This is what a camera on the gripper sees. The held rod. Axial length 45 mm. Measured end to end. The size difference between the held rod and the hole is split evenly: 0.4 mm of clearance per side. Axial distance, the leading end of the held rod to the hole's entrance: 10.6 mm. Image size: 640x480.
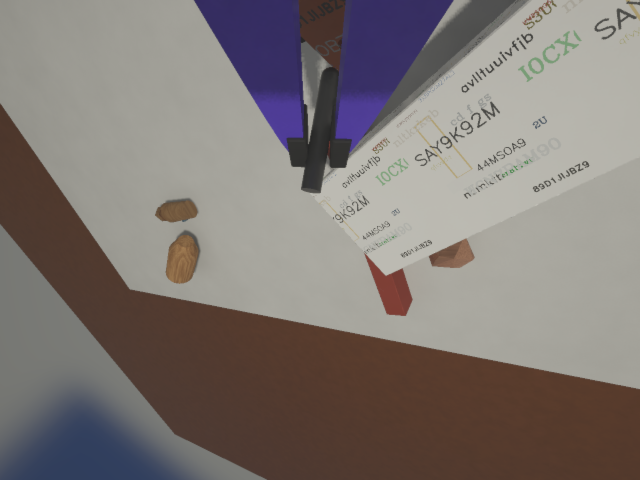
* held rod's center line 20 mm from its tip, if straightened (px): (321, 119)
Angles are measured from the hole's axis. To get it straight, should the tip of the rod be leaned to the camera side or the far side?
Lean it 5° to the far side.
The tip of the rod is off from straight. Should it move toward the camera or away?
away
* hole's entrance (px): (348, 45)
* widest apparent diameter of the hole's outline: 22 px
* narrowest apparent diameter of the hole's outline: 15 px
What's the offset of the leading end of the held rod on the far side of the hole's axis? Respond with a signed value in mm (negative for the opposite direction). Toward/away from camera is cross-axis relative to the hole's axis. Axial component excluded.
0.0
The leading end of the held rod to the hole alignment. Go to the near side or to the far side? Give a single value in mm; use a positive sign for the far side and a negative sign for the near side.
0.0
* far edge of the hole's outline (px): (347, 52)
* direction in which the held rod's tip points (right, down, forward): [0.17, -0.98, 0.08]
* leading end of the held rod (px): (332, 68)
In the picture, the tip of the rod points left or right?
left
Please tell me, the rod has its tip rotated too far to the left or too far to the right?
Too far to the left.
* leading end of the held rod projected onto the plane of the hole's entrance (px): (337, 42)
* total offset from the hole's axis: 4.1 mm
